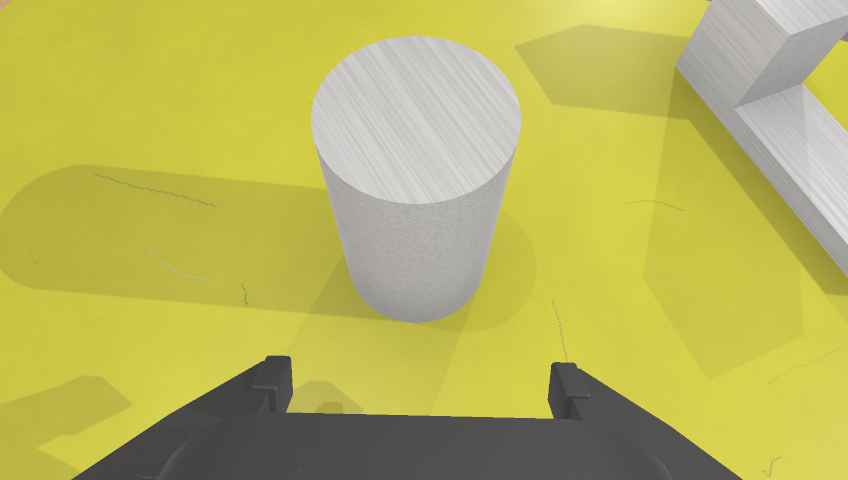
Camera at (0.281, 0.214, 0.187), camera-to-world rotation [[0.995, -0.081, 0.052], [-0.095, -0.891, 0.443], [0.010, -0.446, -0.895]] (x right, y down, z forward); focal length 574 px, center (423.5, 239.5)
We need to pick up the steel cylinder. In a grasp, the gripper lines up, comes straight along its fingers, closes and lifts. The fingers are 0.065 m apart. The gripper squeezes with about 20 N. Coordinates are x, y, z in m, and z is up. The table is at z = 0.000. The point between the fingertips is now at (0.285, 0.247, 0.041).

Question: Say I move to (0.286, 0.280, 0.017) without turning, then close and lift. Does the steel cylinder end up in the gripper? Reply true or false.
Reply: false

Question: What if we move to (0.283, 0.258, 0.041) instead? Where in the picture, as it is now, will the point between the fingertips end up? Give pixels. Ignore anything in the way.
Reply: (409, 338)

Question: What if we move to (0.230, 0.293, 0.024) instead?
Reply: (229, 259)

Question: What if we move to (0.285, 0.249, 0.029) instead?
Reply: (420, 383)

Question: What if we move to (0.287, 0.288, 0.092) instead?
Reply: (414, 123)

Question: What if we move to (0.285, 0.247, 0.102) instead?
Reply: (422, 289)

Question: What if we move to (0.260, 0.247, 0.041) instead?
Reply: (319, 388)

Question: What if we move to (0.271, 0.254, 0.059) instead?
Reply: (355, 338)
